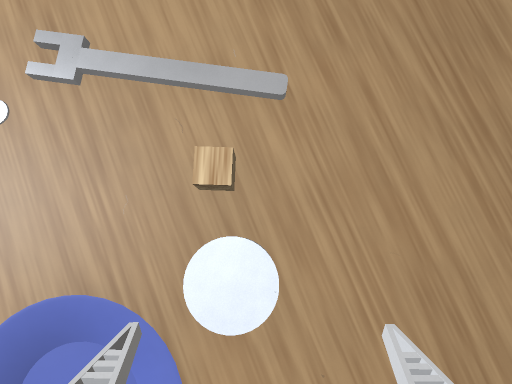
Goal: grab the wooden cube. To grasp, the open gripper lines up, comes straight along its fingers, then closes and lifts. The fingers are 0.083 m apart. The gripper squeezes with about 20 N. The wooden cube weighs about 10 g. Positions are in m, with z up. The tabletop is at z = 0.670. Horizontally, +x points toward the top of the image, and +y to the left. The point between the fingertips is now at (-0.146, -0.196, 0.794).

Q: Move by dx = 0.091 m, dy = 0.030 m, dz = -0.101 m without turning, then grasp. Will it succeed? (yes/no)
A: yes
